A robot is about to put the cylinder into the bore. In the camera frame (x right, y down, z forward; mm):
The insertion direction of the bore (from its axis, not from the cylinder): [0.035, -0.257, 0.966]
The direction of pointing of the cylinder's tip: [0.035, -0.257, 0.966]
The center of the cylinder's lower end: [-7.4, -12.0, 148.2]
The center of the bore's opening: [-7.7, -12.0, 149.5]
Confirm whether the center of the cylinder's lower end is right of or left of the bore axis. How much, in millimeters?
0.4 mm right

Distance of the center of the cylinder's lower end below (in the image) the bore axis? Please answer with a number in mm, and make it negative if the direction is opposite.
-0.3

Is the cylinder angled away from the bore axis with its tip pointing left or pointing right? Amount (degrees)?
0.0 deg
